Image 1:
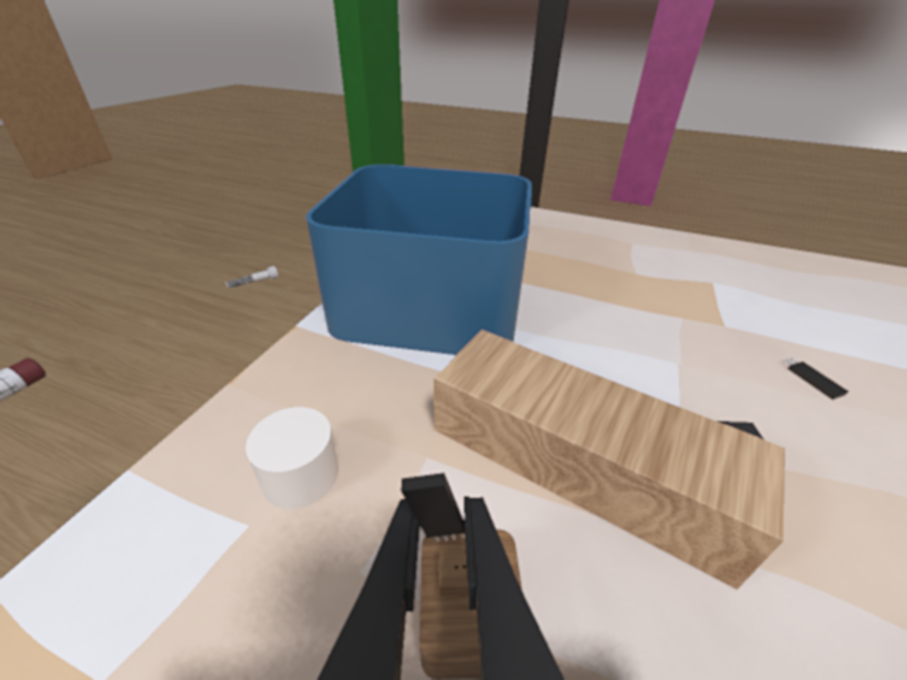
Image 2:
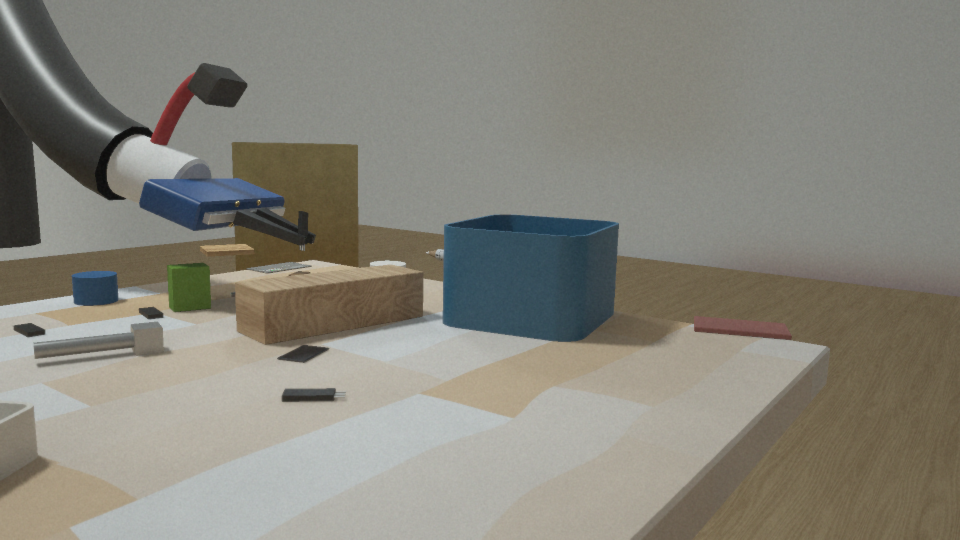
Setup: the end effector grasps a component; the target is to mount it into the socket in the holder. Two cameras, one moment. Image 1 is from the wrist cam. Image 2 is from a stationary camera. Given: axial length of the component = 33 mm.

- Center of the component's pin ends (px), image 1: (450, 538)
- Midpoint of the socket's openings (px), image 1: (468, 566)
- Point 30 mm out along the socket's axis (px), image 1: (473, 516)
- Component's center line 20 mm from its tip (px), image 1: (434, 506)
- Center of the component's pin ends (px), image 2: (302, 250)
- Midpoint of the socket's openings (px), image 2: (299, 273)
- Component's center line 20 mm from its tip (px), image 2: (303, 227)
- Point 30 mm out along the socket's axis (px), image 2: (298, 237)
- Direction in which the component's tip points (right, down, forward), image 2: [-0.01, 1.00, -0.06]
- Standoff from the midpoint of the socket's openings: 18 mm
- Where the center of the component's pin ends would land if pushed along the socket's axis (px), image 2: (302, 271)
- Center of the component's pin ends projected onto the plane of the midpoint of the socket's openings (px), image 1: (448, 567)
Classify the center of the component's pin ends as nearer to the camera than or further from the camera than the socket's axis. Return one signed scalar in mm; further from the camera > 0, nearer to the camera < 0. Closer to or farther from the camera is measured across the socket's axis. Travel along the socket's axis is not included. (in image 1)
-1
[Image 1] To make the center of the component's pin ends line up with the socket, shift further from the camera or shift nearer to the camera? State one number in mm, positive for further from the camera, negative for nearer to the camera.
+1
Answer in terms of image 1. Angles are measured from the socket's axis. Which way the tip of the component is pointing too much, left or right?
It points too much to the right.
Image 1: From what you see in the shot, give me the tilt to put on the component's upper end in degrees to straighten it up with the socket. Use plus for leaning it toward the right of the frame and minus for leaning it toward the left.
13°
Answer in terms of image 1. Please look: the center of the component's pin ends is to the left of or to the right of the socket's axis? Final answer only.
Left
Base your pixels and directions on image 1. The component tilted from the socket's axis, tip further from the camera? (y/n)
Yes
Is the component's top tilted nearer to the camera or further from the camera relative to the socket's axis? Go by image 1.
Nearer
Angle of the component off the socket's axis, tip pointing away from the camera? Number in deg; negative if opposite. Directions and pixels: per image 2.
-13
